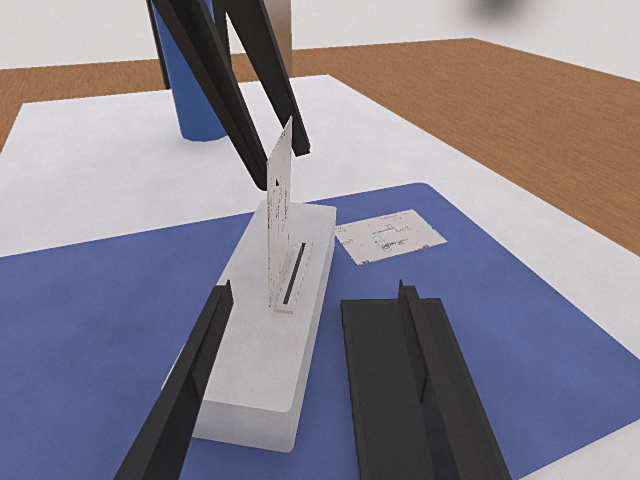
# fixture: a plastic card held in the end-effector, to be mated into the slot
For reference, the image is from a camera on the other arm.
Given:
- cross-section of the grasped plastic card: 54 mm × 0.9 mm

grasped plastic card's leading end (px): (279, 274)
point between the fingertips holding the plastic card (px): (288, 169)
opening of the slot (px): (295, 270)
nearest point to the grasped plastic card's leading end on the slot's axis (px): (295, 270)
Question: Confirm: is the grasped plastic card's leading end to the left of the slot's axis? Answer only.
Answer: yes
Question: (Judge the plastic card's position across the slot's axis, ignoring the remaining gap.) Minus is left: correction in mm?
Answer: 10 mm
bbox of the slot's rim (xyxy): [282, 242, 306, 304]
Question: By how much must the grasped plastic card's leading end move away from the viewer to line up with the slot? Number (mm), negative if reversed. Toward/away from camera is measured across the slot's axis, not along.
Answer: 3
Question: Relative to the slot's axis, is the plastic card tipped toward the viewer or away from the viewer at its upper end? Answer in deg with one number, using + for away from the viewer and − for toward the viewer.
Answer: -1
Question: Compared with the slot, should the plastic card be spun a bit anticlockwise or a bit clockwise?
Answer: clockwise
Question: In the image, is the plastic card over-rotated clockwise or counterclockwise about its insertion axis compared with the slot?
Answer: counterclockwise
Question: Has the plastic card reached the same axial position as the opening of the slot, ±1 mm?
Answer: yes
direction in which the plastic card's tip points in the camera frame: [-0.08, 0.78, 0.62]
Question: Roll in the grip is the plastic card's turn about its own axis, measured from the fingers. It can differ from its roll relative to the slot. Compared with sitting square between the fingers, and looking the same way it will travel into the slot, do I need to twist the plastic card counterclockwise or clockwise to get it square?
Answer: clockwise
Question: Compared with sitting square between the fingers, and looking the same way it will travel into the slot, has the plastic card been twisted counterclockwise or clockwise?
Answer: counterclockwise
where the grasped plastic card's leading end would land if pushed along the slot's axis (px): (279, 274)
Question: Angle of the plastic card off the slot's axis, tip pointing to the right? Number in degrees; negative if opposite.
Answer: -3
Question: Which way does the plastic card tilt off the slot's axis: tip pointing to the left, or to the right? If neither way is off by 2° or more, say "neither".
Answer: left
